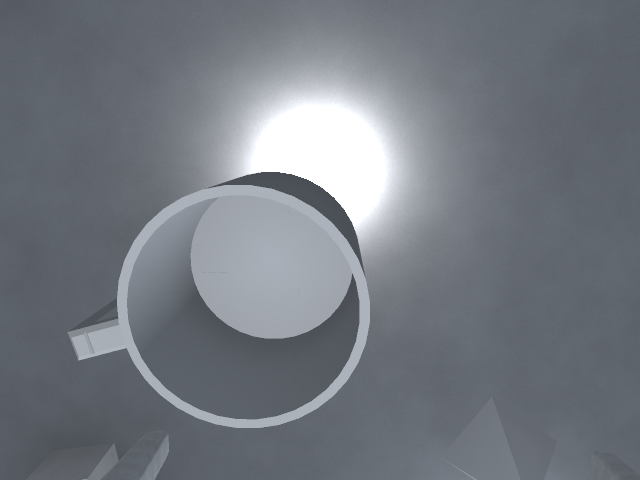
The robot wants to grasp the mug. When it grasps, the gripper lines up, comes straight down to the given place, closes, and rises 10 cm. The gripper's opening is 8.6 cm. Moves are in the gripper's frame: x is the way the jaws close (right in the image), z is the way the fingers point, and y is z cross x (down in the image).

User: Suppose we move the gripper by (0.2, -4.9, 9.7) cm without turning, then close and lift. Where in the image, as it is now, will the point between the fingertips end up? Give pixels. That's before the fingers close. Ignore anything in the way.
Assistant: (369, 178)

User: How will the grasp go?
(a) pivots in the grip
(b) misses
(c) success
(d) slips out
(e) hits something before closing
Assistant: e

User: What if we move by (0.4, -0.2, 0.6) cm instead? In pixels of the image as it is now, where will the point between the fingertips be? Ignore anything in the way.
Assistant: (392, 427)

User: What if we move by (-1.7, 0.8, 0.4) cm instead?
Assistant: (295, 472)

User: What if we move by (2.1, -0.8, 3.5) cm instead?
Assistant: (447, 352)

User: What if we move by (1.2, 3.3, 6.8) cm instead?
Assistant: (392, 422)

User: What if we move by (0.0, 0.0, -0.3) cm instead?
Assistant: (378, 460)

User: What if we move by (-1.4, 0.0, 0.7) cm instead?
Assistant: (309, 429)

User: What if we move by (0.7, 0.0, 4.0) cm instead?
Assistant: (392, 369)
